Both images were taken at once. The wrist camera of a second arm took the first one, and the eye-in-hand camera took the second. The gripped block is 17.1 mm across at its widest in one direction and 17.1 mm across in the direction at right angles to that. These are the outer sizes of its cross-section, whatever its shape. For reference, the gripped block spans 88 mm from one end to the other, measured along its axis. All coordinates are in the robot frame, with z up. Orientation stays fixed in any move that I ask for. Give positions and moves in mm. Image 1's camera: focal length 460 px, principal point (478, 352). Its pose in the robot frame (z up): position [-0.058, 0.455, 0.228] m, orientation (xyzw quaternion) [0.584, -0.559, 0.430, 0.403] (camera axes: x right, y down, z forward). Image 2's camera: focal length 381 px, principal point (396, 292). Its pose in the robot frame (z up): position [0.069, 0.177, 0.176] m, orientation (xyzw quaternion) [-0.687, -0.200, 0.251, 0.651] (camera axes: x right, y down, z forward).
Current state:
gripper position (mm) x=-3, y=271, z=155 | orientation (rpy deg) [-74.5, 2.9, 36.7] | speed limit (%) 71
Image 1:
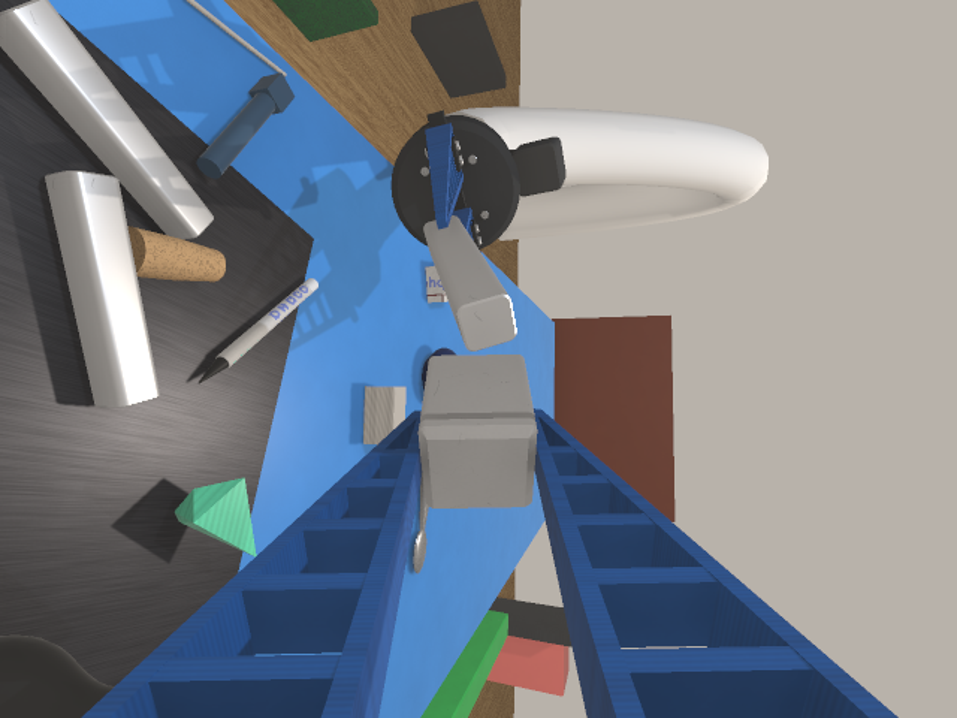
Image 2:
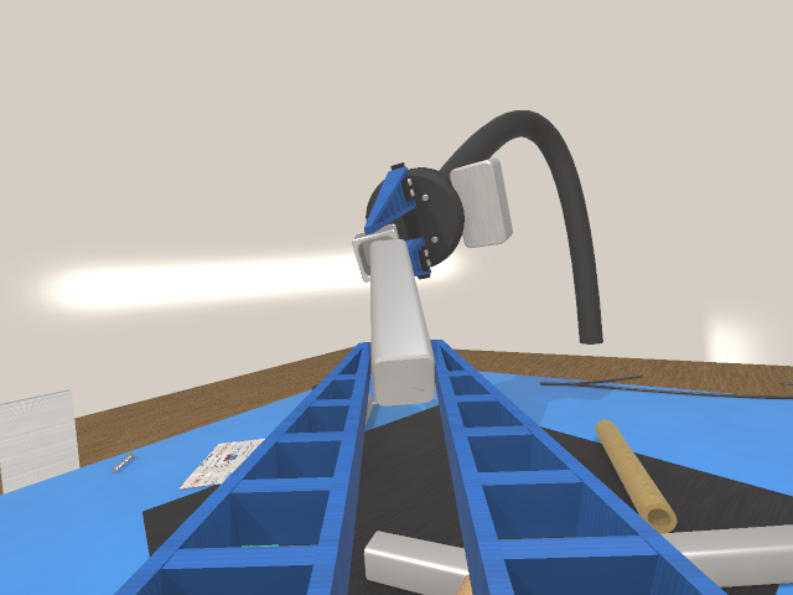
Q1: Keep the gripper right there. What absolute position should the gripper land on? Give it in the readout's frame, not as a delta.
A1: x=-3, y=271, z=155
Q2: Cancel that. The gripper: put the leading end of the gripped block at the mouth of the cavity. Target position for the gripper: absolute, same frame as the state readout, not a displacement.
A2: x=-23, y=288, z=157
